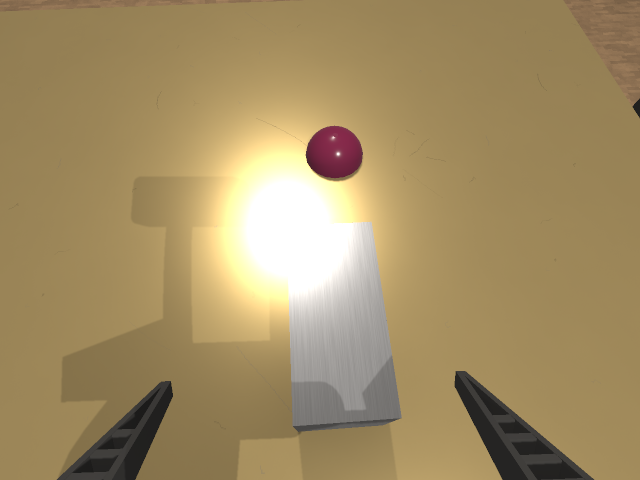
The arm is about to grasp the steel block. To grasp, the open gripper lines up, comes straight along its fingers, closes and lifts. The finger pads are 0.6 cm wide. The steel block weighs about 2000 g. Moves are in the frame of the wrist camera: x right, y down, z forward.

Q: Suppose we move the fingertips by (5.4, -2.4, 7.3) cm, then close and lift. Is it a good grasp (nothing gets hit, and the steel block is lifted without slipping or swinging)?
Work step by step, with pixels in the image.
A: Open fingertips: (318, 295) and (505, 289)
Their height above the table: 3.5 cm
Way in: a finger hits the steel block at (320, 328).
Answer: No

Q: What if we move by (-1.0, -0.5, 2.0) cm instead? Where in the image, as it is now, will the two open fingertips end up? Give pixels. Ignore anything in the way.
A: (166, 357) and (415, 349)

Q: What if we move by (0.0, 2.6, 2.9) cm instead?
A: (197, 422) and (432, 413)
